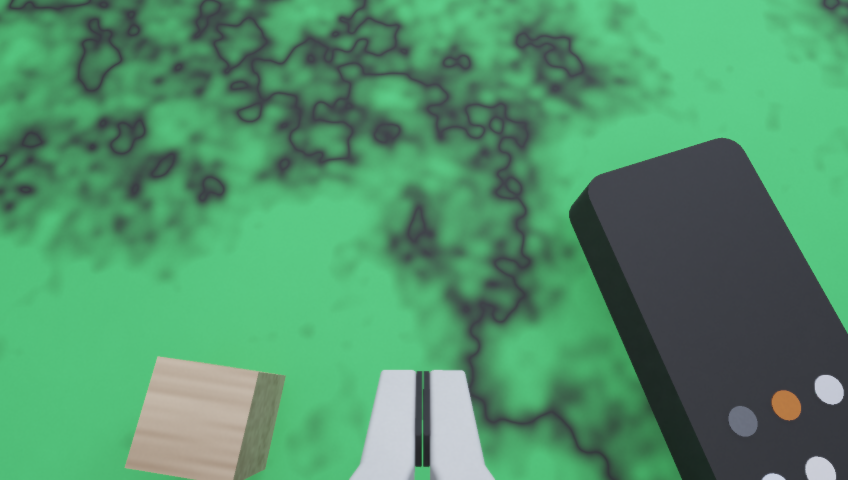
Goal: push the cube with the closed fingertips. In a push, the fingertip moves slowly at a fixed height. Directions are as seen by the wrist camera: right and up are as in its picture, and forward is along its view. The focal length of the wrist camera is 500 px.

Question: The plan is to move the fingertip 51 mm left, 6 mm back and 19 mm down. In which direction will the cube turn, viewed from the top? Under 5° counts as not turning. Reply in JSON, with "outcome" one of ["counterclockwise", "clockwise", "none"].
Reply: {"outcome": "clockwise"}
